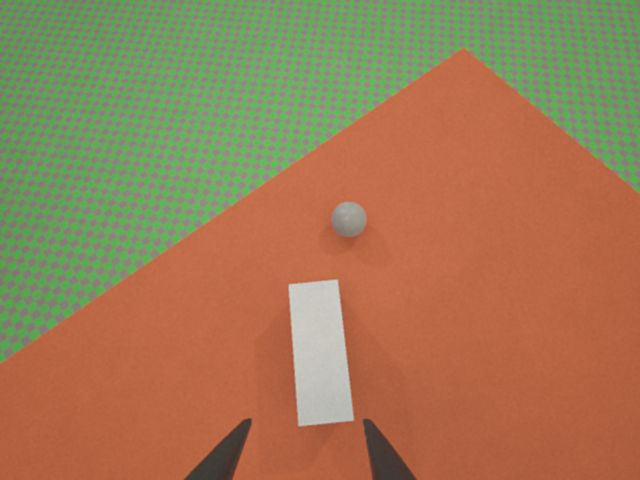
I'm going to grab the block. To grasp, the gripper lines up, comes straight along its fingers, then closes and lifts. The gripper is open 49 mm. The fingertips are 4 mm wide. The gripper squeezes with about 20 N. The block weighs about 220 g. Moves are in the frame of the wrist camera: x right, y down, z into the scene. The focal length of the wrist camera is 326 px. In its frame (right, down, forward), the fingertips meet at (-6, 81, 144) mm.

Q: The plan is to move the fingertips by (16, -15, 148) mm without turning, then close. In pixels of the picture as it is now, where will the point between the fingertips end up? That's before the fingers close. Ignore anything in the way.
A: (331, 313)

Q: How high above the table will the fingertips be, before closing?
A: 25 mm

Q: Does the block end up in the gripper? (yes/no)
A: no
